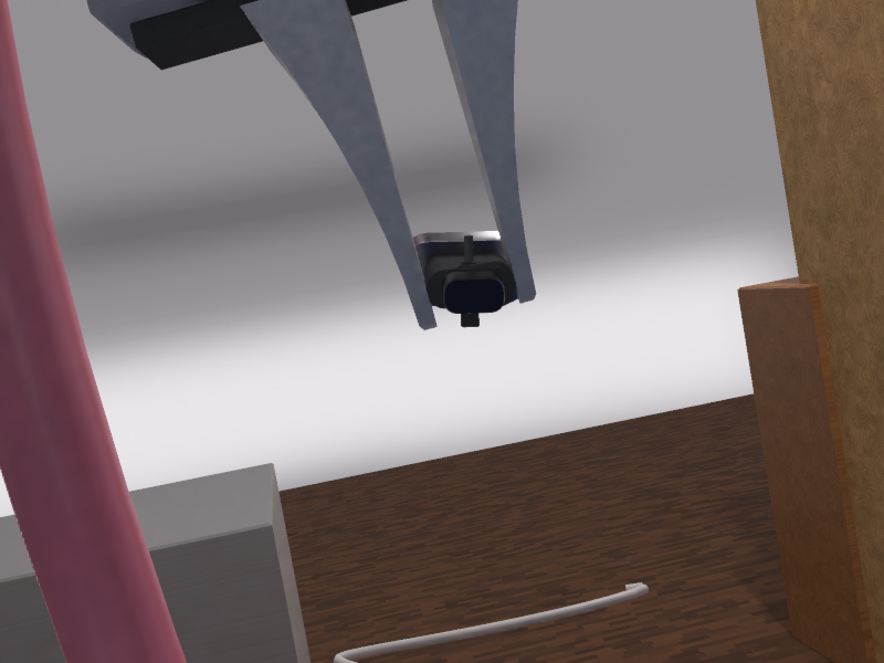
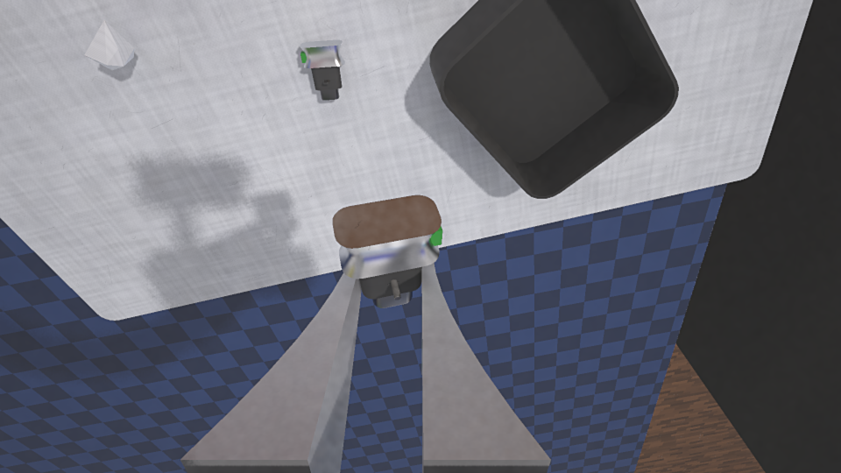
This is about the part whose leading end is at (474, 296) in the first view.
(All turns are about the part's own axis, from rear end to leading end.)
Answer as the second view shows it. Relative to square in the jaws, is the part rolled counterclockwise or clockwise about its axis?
counterclockwise
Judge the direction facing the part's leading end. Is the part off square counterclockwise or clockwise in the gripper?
clockwise
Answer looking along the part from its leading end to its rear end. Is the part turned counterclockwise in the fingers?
no
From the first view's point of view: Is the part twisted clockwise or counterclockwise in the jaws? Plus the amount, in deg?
14.1° clockwise
